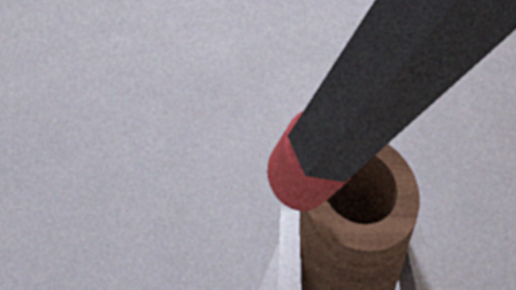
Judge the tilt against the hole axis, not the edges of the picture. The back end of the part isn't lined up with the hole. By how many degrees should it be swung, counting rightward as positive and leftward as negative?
-17°

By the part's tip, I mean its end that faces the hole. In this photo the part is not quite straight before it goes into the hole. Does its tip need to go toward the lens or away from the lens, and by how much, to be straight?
Toward the lens, 11°

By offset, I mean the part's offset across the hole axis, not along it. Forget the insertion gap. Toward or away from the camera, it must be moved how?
Away from the camera

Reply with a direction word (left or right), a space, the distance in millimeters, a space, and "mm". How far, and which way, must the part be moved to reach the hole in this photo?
right 9 mm
